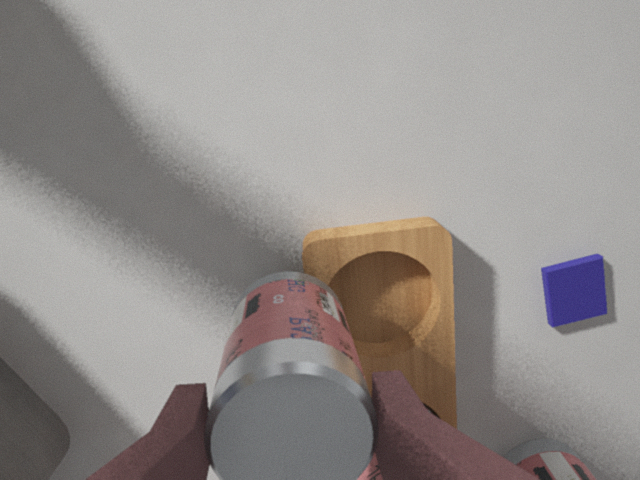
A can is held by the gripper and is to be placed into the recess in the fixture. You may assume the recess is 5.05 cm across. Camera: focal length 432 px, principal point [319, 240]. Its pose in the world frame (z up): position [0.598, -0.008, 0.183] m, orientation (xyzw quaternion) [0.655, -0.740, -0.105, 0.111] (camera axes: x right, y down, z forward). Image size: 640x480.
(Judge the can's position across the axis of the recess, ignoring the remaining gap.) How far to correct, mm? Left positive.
-39.7 mm
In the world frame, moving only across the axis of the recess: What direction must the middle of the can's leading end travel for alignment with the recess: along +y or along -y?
-y
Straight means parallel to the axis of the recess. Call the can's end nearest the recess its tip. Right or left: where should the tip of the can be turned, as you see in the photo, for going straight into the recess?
right
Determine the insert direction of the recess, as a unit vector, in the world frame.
[0.00, 0.00, -1.00]
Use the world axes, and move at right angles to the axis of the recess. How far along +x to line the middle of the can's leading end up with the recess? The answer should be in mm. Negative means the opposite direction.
-1.8
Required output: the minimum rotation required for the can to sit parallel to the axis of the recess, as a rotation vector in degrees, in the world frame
[-4, -1, 0]
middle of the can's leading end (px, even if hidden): [288, 322]
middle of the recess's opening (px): [381, 306]
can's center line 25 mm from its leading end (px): [289, 354]
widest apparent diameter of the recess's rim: 118 px
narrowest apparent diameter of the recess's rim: 105 px
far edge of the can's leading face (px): [295, 366]
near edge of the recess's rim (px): [376, 251]
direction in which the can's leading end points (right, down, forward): [-0.09, -0.27, 0.96]
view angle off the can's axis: 26.7°
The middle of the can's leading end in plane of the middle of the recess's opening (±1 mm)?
no
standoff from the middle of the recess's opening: 7.6 mm
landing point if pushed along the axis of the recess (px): [289, 313]
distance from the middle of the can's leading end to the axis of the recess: 39.7 mm
